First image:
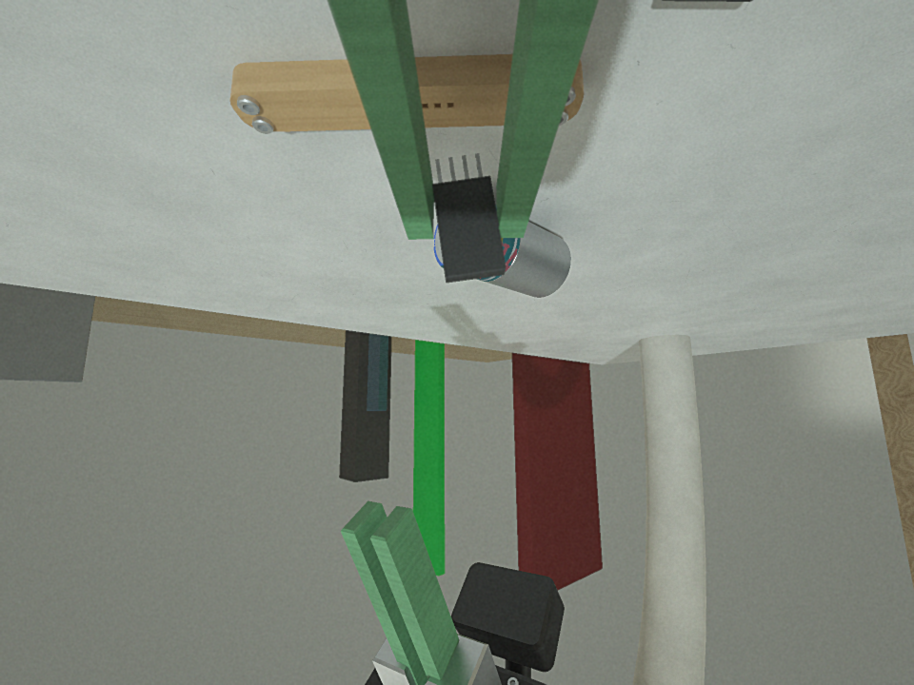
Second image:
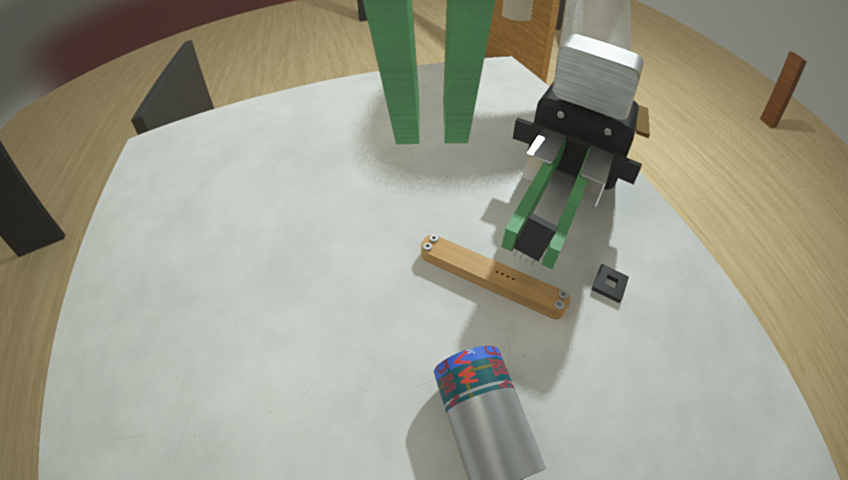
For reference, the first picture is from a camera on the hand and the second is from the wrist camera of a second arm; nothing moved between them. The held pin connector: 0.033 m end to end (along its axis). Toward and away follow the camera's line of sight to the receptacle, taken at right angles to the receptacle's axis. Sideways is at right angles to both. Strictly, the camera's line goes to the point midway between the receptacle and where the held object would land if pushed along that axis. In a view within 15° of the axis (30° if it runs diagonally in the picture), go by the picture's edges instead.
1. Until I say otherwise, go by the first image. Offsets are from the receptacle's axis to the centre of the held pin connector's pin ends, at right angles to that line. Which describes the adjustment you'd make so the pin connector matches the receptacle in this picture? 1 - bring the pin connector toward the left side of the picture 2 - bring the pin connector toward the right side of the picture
1
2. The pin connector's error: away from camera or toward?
Toward the camera.
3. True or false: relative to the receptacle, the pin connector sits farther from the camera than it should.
False
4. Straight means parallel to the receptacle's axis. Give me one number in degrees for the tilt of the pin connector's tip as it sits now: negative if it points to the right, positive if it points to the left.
+8°
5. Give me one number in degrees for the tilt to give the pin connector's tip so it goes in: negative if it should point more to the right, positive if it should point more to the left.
-8°
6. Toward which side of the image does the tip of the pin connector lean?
Left
